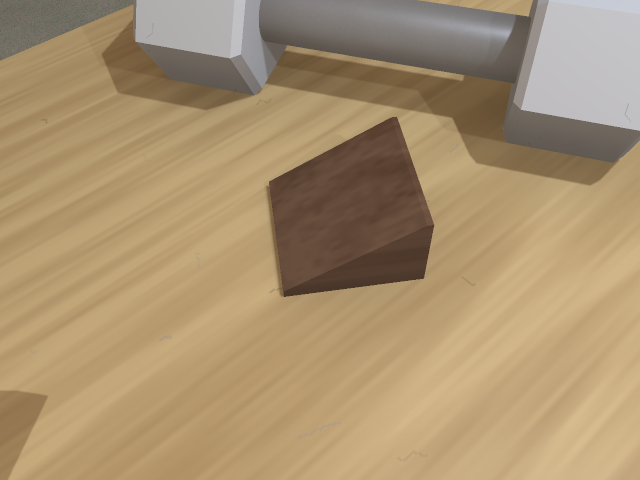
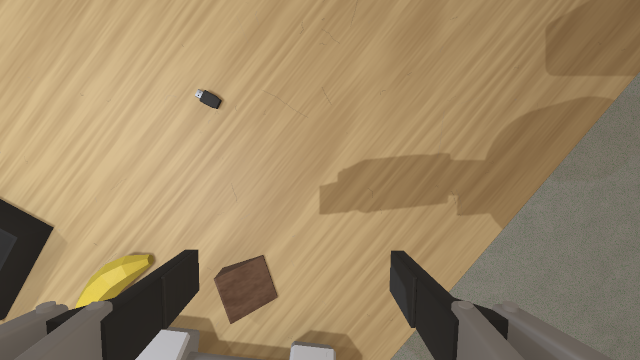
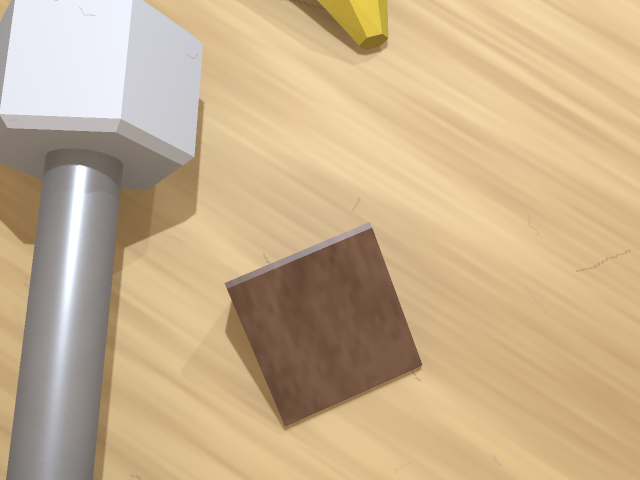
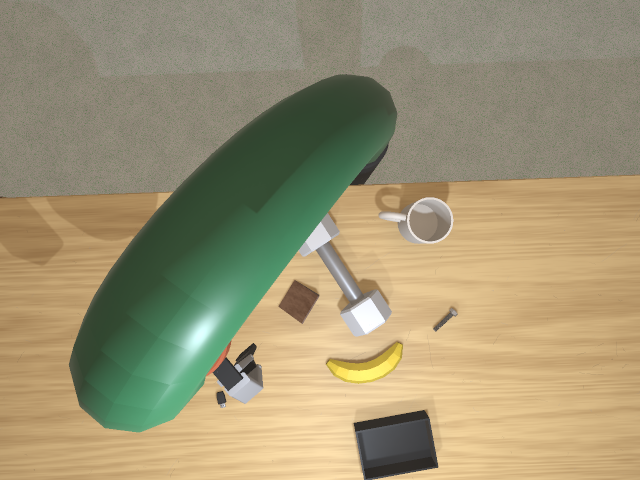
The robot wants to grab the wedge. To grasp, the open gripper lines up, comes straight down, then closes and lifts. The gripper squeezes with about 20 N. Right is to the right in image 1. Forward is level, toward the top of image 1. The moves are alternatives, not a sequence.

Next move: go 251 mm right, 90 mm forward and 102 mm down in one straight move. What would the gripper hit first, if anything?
The dumbbell

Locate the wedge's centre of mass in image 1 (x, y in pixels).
(360, 209)

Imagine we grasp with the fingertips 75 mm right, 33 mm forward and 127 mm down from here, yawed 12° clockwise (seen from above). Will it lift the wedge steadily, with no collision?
No

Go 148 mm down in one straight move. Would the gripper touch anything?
Yes

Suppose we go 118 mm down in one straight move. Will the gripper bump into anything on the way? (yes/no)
no
